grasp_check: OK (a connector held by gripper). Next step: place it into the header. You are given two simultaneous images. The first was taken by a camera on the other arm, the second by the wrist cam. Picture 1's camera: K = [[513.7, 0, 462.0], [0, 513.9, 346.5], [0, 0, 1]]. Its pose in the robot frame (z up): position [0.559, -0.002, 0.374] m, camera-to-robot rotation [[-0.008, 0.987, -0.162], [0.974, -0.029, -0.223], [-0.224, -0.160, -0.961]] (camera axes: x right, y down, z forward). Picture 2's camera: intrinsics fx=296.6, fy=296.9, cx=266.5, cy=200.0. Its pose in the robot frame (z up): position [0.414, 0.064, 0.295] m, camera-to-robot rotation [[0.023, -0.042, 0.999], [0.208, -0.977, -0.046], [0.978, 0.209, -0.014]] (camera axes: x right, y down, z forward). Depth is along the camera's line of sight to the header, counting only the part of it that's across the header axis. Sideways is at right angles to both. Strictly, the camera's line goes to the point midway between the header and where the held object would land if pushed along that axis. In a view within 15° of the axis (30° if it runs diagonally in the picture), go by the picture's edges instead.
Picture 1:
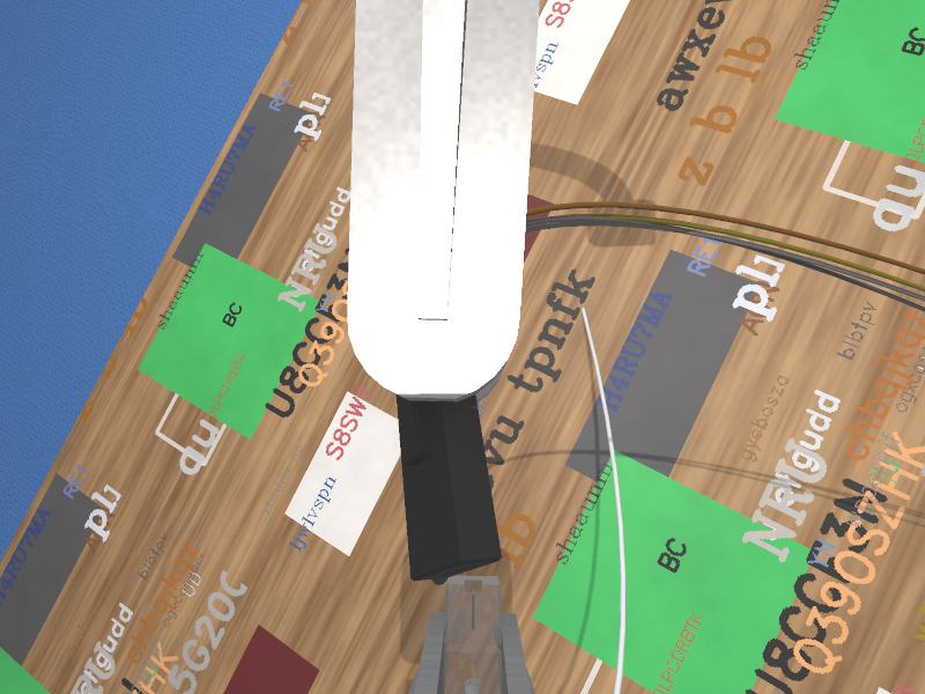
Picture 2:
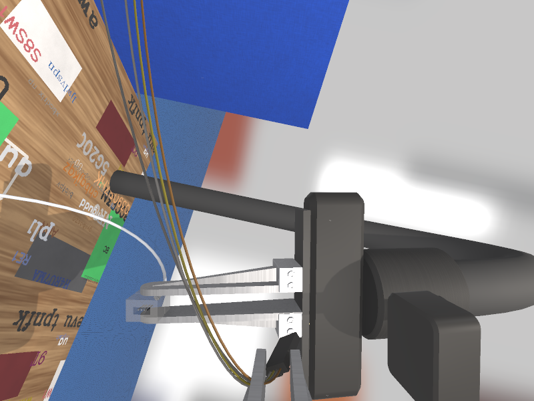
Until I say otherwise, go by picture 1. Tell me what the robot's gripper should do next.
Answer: Swing the connector's back end 9 degrees right and 19 degrees to the near side, pivoting on its tip. Roll it 32 degrees clockwise, as seen from its back end. Shift the connector 2.9 mm right and 94.9 mm to the far side. Then push it straight in.

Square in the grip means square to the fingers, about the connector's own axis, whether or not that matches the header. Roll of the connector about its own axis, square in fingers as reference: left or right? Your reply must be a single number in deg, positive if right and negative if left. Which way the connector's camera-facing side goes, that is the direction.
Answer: 33
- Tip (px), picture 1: (454, 571)
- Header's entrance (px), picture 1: (473, 585)
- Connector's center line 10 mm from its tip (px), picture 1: (442, 473)
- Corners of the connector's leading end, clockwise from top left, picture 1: (410, 581), (461, 563), (502, 560), (448, 578)
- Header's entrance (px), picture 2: (141, 311)
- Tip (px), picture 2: (290, 338)
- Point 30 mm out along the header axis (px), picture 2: (116, 333)
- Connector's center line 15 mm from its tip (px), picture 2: (281, 356)
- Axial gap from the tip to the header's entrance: 26.0 mm
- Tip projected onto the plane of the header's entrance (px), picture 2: (288, 317)

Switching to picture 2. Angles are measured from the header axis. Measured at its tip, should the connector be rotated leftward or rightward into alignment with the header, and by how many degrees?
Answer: Leftward, 12°

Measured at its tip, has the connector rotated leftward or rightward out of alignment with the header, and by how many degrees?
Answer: Rightward, 12°
